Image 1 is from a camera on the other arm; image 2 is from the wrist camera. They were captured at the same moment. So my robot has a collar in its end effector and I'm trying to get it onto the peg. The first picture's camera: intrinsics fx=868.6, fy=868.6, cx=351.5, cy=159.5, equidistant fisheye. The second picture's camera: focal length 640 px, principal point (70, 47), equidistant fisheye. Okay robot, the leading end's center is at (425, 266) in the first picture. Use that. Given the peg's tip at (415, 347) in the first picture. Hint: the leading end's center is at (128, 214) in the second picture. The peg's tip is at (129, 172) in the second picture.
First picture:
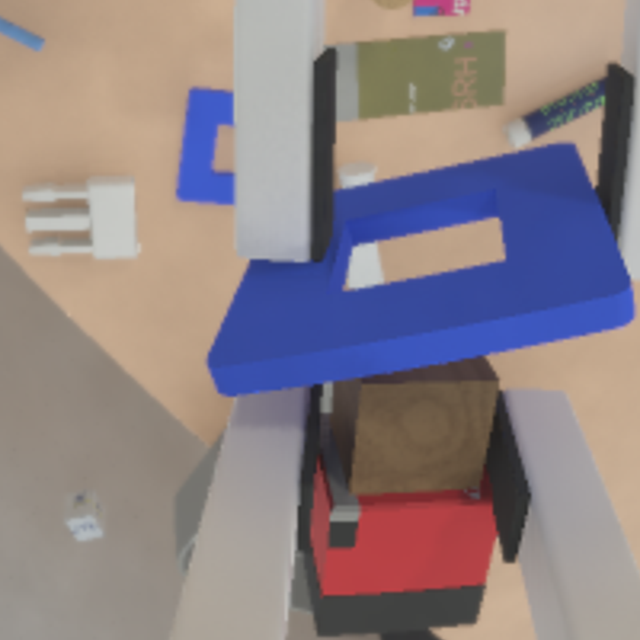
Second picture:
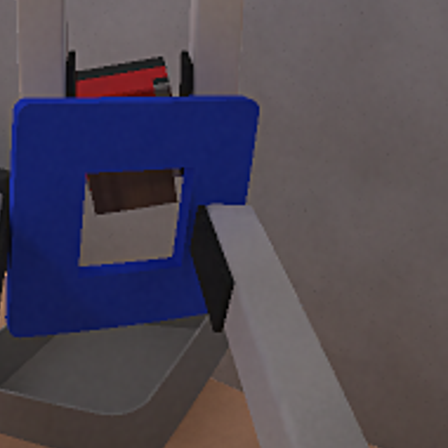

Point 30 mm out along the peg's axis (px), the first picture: (442, 138)
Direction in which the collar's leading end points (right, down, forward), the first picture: [0.26, 0.91, 0.31]
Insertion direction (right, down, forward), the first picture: [-0.09, 0.96, 0.28]
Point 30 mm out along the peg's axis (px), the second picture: (133, 244)
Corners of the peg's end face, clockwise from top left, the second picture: (79, 140), (165, 126), (177, 202), (95, 215)
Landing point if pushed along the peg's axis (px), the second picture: (127, 192)
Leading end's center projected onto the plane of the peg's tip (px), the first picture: (416, 331)

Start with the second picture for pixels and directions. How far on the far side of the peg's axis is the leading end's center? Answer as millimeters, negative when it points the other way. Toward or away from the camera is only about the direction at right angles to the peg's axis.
4.8

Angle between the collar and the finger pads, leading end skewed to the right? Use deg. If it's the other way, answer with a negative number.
-16

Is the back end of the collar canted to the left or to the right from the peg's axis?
Right

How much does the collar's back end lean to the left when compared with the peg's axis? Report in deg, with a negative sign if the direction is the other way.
-20

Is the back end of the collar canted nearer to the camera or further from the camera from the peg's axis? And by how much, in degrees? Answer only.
2 degrees nearer

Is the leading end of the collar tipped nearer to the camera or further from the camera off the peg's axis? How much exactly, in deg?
2 degrees further

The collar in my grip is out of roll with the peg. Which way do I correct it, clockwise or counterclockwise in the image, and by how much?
Counterclockwise, by 15°.

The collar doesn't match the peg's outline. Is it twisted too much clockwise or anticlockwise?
clockwise

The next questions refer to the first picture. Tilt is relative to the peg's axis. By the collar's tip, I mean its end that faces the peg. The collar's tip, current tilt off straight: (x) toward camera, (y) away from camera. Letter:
y

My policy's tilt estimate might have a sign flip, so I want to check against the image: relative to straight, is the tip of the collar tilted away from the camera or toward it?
The tip is tilted away from the camera.
